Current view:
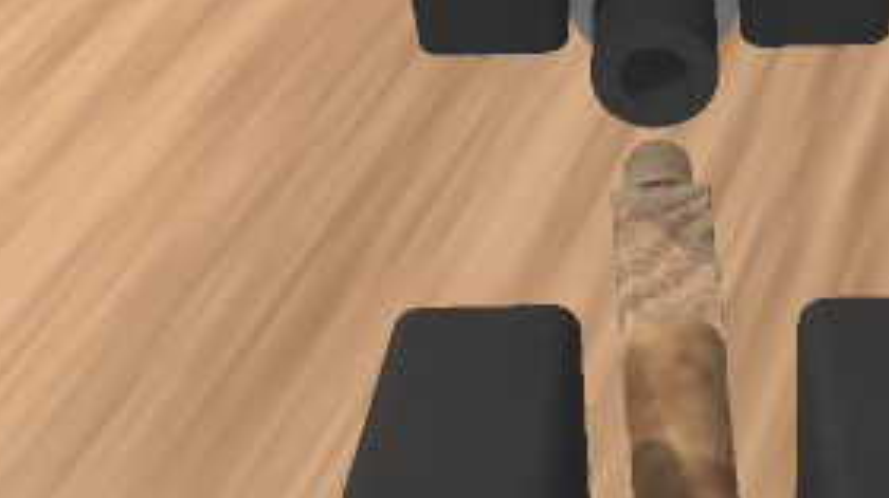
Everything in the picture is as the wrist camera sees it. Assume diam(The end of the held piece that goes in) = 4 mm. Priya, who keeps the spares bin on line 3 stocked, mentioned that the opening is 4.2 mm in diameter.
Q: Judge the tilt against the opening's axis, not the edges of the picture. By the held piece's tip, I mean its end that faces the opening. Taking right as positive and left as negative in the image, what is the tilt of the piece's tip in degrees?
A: -3°

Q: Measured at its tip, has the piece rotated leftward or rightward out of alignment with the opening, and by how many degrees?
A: Leftward, 3°

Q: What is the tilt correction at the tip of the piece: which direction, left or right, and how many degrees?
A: Right, 3°

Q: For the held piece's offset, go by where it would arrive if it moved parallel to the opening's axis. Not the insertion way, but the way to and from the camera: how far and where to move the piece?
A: 2.9 mm closer to the camera

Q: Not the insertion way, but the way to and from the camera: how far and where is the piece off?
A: 2.9 mm too far from the camera

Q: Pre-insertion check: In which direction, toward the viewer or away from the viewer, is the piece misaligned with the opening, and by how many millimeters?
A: Away from the viewer, 2.9 mm
